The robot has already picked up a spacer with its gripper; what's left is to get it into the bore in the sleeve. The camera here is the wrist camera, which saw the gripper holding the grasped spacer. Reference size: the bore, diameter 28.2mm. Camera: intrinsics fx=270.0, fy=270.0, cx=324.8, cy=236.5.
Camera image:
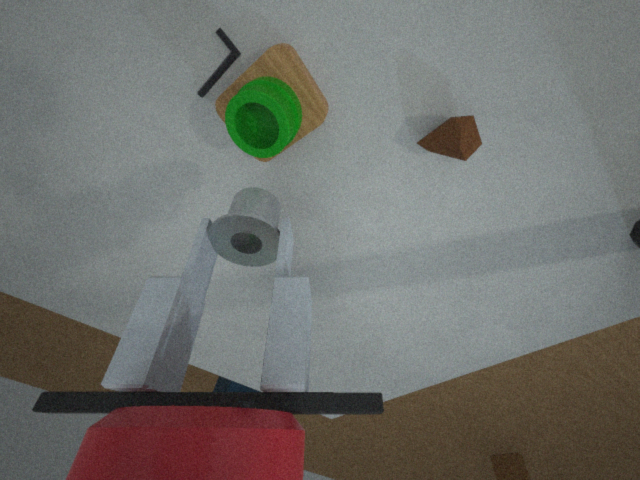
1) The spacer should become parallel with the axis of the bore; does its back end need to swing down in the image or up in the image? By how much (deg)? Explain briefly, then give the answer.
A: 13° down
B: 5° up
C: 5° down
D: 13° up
Leading end at (257, 207)
20 mm back along its center line: (250, 231)
If it were straight, that would be at (244, 228)
The difference has a component of 2.8 px down in the image
At about 1.56 px/mm, that's 2.8 / 1.56 = 1.8 mm
Its back end leans asin(1.8 / 20) = 5° that way, so its leading end points up in the image
=> B
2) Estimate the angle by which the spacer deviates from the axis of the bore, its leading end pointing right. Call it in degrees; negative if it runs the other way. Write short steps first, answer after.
Leading end at (257, 207)
20 mm back along its center line: (250, 231)
If it were straight, that would be at (244, 228)
The difference has a component of 4.6 px right
At about 1.87 px/mm, that's 4.6 / 1.87 = 2.5 mm
Its back end leans asin(2.5 / 20) = 7° that way, so its leading end points left
=> -7
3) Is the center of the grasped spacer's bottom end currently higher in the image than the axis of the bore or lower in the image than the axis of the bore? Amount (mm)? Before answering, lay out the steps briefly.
Leading end at (257, 207), bore at (256, 127)
Gap along the axis ≈ 41.6 mm
Pushed straight in, it lands at (276, 173)
Its miss has a component of 46.3 px down in the image
Scale that way ≈ 1.5 px/mm
Offset = 46.3 / 1.5 = 30.9 mm
=> Lower, 30.9 mm
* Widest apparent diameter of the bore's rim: 50 px
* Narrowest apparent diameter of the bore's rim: 41 px
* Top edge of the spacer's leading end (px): (252, 187)
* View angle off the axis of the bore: 27°
